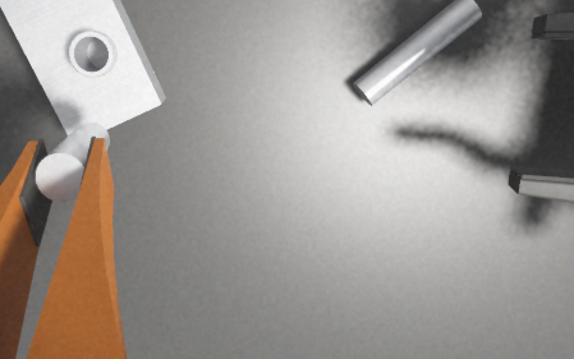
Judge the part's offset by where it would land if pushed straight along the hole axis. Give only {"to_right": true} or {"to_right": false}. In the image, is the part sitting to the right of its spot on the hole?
{"to_right": true}
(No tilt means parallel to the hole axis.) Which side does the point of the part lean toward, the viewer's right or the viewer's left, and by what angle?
The viewer's left, 3.5°
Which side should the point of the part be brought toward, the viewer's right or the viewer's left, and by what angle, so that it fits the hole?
The viewer's right, 3.5°
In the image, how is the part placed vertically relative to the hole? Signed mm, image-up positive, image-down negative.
-23.1 mm
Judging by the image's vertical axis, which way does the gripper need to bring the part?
Up
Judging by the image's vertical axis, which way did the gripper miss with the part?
Down
